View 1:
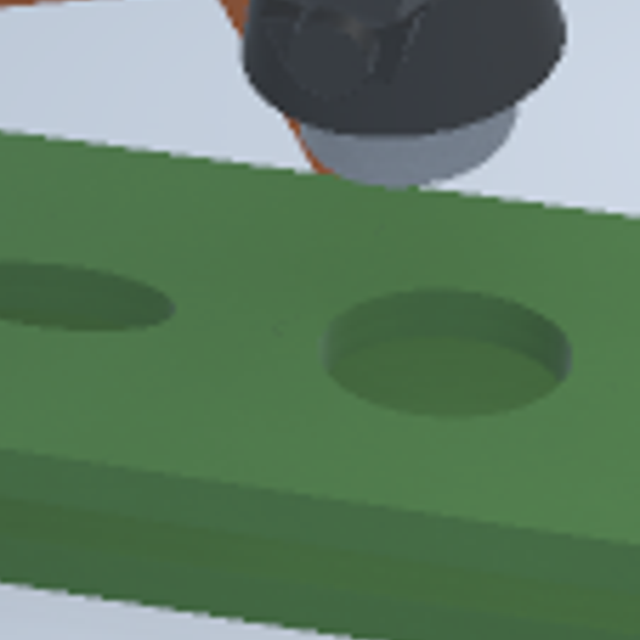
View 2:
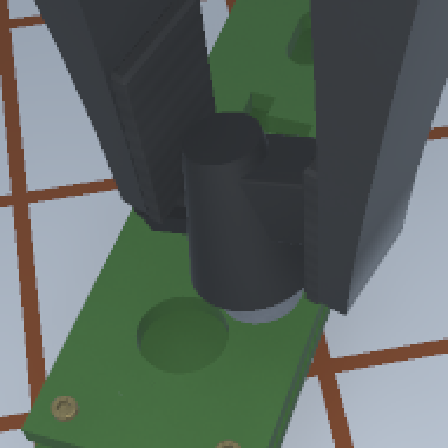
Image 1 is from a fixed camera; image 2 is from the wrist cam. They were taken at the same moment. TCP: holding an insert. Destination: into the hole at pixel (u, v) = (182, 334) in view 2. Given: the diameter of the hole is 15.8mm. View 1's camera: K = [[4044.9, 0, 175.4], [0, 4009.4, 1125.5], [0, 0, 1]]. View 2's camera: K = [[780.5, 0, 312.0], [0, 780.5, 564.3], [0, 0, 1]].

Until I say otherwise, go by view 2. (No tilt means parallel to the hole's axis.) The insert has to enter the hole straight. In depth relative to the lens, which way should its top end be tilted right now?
Toward the lens
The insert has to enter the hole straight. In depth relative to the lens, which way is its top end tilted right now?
Away from the lens
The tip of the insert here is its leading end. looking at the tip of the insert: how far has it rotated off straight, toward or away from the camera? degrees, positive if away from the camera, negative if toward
-7.8°
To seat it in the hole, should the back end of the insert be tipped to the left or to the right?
right
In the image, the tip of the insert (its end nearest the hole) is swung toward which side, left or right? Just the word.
right
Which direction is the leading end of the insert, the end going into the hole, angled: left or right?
right
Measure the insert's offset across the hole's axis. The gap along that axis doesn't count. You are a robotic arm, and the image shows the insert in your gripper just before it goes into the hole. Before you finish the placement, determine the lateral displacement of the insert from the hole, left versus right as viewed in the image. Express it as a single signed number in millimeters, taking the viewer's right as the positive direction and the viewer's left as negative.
+14.1 mm
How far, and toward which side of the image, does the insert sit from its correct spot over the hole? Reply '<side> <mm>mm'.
right 14.1mm
